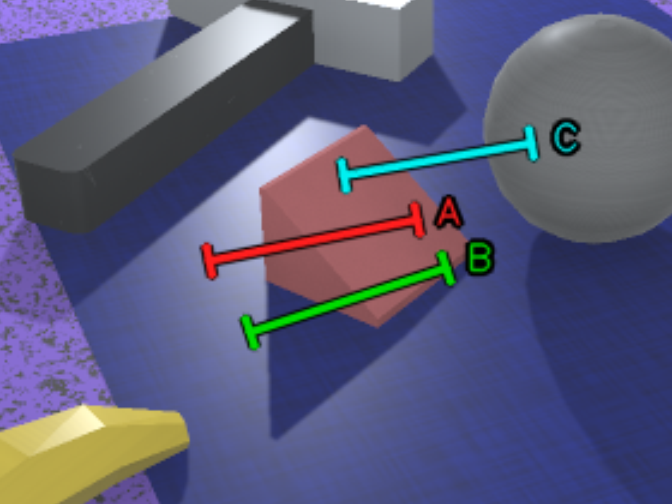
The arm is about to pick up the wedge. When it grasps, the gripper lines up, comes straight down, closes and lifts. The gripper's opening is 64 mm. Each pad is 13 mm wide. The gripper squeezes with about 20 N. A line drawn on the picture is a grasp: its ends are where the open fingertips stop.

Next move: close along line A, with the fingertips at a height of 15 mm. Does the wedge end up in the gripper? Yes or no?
No
